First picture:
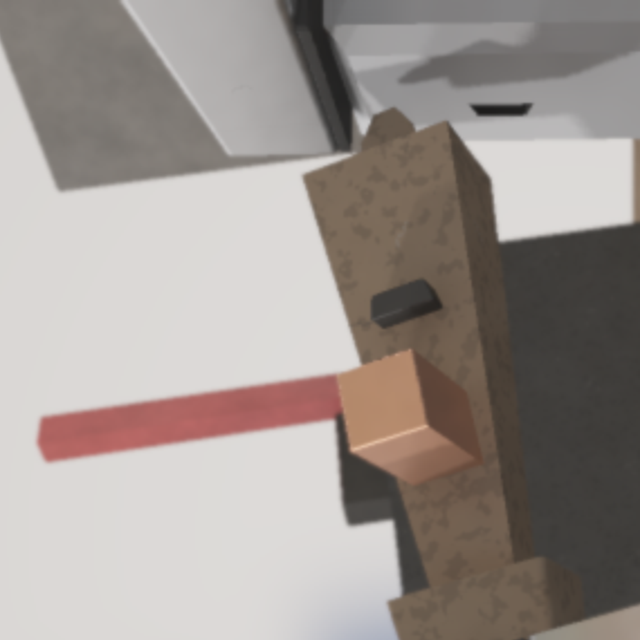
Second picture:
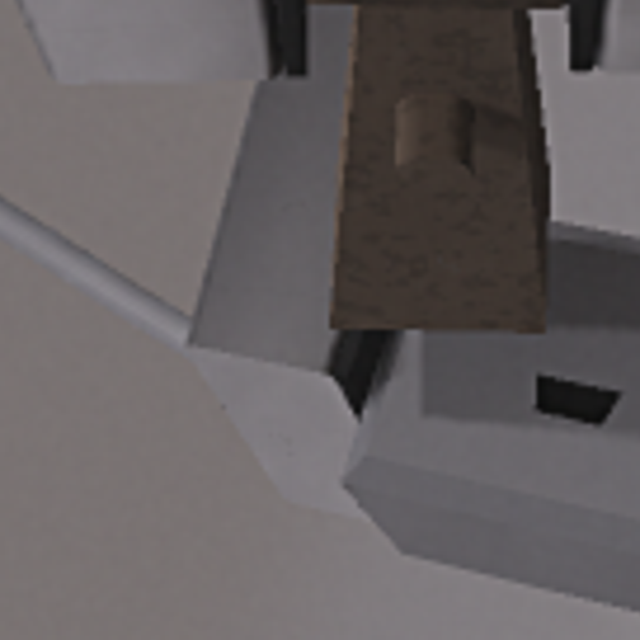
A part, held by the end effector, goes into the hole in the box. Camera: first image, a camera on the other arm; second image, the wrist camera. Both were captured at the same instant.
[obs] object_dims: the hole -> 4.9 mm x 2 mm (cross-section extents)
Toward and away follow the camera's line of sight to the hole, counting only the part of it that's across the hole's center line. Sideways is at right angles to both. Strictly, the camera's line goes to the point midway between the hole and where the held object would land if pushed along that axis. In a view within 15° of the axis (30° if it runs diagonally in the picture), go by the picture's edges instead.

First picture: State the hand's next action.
Tilt the part's rear end 11° to the left and 8° further from the camera, pivoting on its tip. Roll it 16° clockwise, as seen from its rear end. Shift the part 9 mm to the right and 3 mm further from the camera. Then guide it straight in.
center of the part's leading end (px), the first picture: (385, 112)
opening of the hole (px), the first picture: (501, 110)
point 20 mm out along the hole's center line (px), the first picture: (504, 357)
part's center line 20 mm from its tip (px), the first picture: (436, 353)
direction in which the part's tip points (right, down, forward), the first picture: [-0.22, -0.95, 0.24]
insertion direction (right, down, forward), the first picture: [-0.02, -0.99, 0.13]
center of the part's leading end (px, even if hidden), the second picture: (441, 294)
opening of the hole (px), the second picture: (573, 401)
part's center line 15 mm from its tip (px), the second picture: (439, 165)
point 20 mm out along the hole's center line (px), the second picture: (496, 262)
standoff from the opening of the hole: 2 mm
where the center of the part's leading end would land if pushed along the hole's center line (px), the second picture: (448, 306)
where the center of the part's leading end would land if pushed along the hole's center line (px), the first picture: (385, 89)
